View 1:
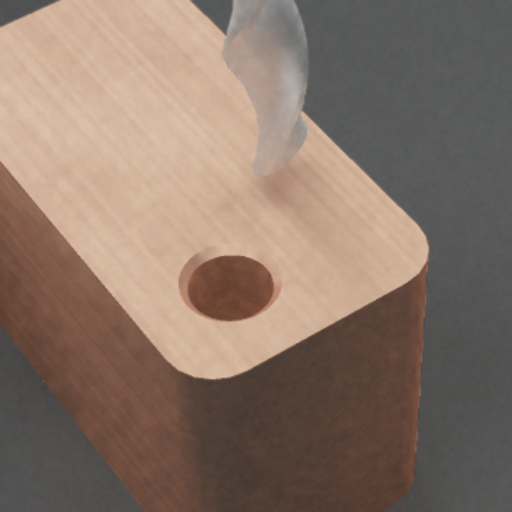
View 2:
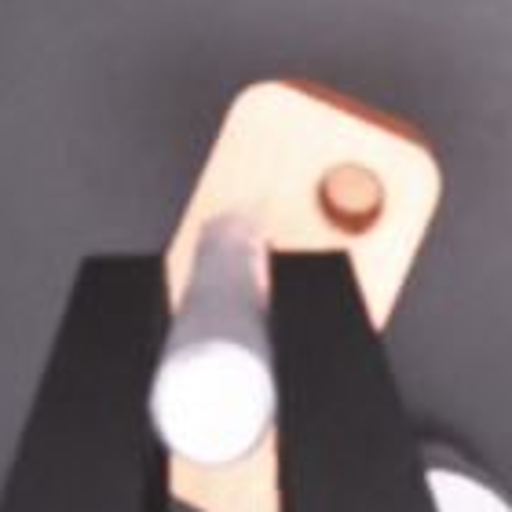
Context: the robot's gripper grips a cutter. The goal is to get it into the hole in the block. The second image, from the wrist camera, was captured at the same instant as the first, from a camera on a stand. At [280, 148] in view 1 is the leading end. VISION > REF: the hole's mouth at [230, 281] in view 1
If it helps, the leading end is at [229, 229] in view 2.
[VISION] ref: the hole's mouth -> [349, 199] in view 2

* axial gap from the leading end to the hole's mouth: 3 mm
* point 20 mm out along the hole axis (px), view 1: [221, 162]
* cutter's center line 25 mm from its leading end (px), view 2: [226, 260]
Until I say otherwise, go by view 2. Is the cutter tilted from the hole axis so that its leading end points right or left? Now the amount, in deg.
9° left
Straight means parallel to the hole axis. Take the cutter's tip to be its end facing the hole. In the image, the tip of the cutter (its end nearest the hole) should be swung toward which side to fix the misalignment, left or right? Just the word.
right
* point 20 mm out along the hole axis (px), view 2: [342, 219]
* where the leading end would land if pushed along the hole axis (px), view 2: [232, 226]
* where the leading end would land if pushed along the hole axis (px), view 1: [280, 165]
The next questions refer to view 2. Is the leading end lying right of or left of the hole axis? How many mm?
19 mm left
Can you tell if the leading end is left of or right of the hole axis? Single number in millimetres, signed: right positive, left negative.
-19
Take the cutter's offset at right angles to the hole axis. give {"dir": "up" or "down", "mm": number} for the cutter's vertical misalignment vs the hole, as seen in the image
{"dir": "down", "mm": 5}
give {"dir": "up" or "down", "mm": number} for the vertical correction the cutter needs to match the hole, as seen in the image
{"dir": "up", "mm": 5}
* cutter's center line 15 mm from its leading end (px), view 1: [267, 69]
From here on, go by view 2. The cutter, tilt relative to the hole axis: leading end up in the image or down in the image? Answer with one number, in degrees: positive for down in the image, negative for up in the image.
0
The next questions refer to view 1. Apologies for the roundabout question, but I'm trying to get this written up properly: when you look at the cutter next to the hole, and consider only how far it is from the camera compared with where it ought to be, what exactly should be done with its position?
Move it closer to the camera
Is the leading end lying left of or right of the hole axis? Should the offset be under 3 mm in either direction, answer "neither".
right
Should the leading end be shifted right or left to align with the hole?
left
